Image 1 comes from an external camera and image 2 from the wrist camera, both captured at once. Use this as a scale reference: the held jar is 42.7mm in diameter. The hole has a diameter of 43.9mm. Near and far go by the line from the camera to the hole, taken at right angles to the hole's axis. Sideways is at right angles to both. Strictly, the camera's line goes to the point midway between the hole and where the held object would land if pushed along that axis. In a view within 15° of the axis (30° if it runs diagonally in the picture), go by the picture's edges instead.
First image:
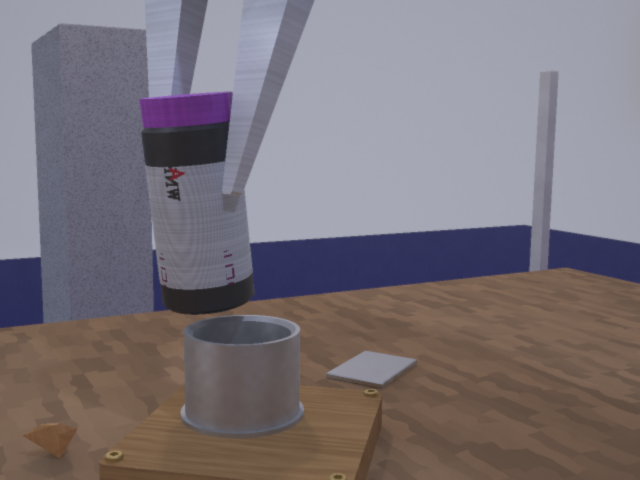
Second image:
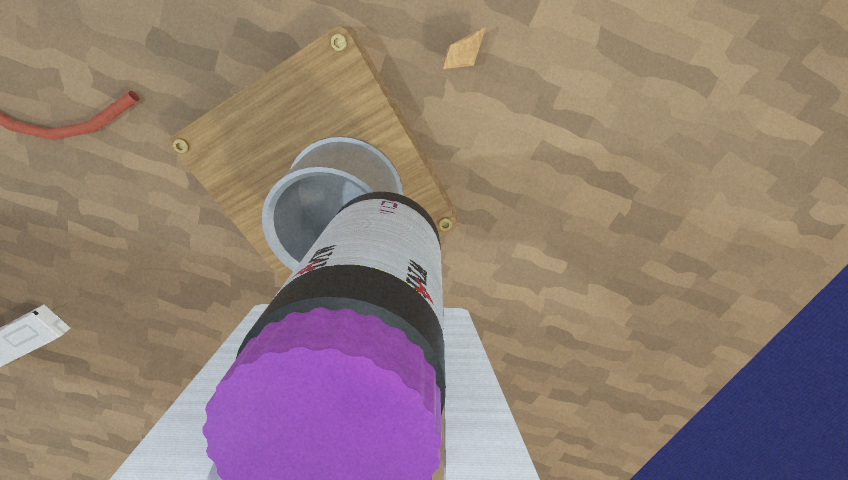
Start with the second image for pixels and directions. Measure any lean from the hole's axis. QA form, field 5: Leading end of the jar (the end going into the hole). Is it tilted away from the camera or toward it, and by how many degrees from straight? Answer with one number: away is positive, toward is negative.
6°
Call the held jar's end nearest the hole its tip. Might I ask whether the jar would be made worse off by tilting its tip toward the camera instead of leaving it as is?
No
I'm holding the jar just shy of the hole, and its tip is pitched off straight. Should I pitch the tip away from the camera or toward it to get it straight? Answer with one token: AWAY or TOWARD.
TOWARD
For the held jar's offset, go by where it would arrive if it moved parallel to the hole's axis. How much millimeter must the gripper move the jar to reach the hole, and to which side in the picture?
23 mm to the left
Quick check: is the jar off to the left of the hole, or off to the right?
It's off to the right.
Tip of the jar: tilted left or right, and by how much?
Right by 2°
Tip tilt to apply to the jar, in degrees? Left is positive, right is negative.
+2°
